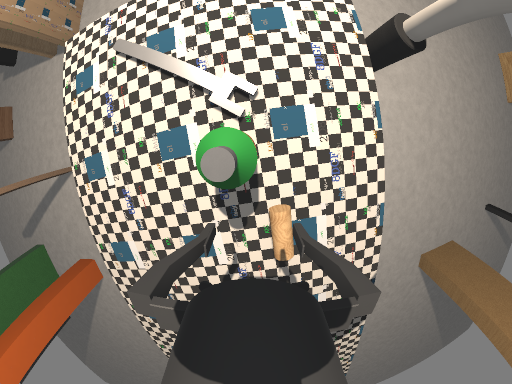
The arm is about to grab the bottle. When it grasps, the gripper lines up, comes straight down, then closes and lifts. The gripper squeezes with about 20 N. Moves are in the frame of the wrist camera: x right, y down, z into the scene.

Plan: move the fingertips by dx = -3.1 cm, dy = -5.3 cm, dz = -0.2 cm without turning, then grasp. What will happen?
It's held firmly, and lifts cleanly.
